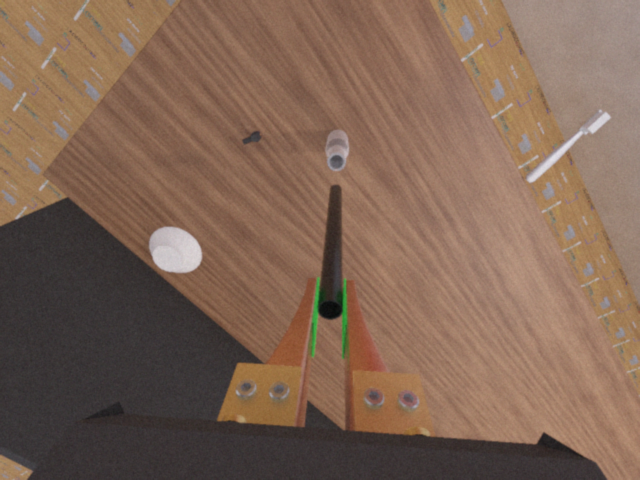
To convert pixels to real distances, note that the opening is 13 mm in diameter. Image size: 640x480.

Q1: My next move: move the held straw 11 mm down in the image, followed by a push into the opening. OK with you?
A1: No. That move goes the wrong way. Shift the held straw 11 mm up in the image. Then slide it straight in.
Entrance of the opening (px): (336, 162)
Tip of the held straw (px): (335, 190)
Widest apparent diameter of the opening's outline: 14 px
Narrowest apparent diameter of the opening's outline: 14 px
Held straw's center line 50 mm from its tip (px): (334, 214)
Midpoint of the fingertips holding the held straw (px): (330, 293)
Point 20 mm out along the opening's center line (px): (336, 167)
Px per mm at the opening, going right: 1.1

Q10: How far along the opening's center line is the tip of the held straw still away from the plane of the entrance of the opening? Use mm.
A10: Can't tell exactly when looking along the axis: roughly 39 to 69 mm. A side view would help.
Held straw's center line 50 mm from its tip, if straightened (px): (334, 214)
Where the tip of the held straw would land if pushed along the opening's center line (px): (336, 173)
